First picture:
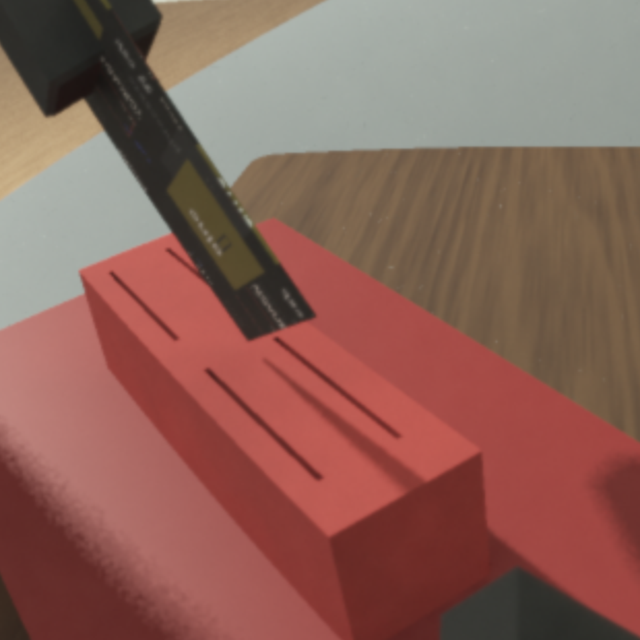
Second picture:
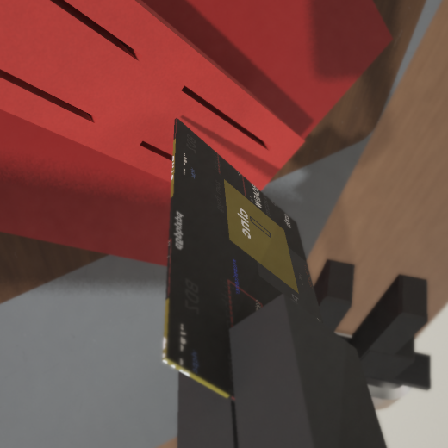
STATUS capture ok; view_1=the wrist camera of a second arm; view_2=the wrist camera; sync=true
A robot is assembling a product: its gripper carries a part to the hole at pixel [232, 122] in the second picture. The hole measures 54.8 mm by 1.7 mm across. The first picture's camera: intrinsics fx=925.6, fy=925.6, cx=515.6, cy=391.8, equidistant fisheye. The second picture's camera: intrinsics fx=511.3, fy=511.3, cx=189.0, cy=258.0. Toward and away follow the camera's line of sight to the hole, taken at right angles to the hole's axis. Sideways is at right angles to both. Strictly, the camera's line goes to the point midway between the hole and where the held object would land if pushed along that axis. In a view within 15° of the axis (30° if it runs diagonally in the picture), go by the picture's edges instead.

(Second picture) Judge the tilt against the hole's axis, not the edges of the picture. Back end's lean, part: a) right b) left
b
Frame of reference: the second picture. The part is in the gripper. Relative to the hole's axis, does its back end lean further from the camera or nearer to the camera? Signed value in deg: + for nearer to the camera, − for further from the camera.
30.4
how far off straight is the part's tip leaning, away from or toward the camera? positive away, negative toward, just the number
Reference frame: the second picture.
+30.4°
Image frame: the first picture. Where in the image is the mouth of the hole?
(331, 383)
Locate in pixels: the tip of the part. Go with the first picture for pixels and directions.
(278, 330)
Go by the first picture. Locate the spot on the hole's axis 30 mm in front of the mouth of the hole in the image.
(312, 267)
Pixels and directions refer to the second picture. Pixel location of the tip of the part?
(240, 174)
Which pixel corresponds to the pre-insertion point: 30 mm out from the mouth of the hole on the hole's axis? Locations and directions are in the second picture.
(290, 179)
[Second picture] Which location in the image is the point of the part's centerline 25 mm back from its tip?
(247, 223)
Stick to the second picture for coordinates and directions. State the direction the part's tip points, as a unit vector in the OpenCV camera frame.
[0.00, -0.65, 0.76]
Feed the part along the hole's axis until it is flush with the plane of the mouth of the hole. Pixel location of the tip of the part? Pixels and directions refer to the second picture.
(209, 142)
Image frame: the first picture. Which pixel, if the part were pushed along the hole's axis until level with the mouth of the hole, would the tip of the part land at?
(291, 394)
